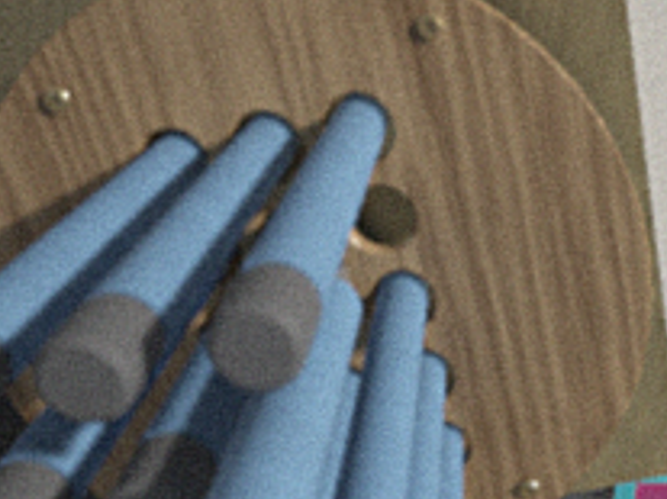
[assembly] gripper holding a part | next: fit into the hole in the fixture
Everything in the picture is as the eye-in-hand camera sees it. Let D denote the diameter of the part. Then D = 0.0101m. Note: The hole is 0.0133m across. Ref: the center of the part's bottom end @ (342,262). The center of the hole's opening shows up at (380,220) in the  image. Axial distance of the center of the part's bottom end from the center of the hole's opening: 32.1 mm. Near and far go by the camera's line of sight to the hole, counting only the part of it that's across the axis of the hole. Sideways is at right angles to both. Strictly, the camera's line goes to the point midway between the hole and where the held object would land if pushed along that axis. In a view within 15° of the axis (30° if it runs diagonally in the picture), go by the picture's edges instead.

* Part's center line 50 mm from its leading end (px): (296,398)
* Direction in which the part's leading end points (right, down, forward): [-0.06, -0.46, 0.88]
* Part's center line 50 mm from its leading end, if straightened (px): (295,400)
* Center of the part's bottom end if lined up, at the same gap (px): (365,277)
